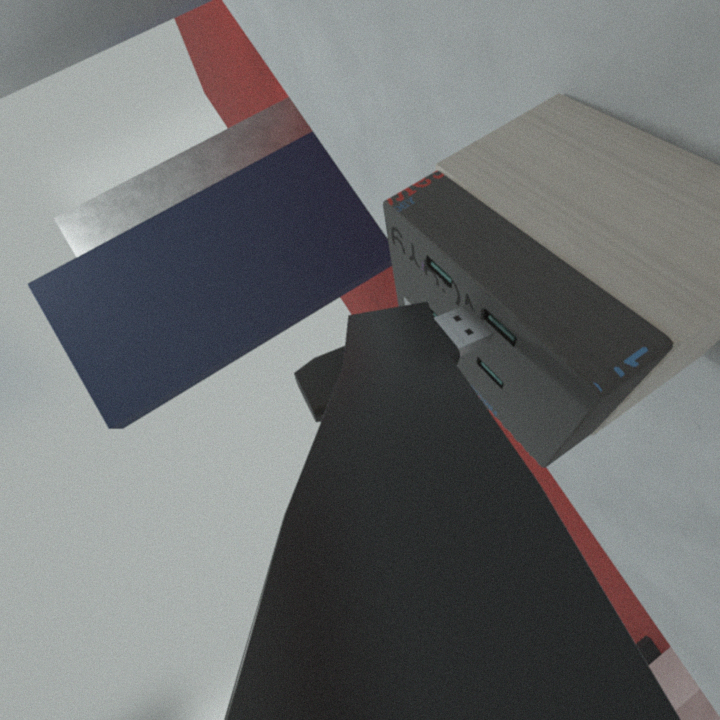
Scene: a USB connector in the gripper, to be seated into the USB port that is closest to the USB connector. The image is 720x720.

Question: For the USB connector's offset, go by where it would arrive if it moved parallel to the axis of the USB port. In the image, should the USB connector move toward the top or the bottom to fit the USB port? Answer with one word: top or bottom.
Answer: bottom
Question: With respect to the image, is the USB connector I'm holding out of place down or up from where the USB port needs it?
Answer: up
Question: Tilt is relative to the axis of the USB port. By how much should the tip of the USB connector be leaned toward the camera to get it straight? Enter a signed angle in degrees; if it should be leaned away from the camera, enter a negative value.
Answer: 8°
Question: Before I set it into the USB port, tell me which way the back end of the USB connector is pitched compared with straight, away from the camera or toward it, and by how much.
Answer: Toward the camera by 8°
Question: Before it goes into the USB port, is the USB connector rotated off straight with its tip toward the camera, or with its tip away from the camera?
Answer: It's rotated with its tip away from the camera.
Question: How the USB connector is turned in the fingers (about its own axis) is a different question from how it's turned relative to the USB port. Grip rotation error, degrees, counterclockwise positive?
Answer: -23°
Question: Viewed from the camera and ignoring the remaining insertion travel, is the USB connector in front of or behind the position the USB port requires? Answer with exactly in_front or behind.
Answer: behind
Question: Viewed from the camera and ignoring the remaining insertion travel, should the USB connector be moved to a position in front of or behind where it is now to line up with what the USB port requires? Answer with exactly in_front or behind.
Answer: in_front
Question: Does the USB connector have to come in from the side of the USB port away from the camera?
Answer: Yes
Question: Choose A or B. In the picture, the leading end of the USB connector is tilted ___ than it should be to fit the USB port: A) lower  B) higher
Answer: A
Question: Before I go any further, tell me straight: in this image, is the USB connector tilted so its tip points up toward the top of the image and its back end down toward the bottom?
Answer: No
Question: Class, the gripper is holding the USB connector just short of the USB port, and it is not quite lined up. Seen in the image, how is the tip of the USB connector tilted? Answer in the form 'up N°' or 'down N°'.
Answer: down 9°
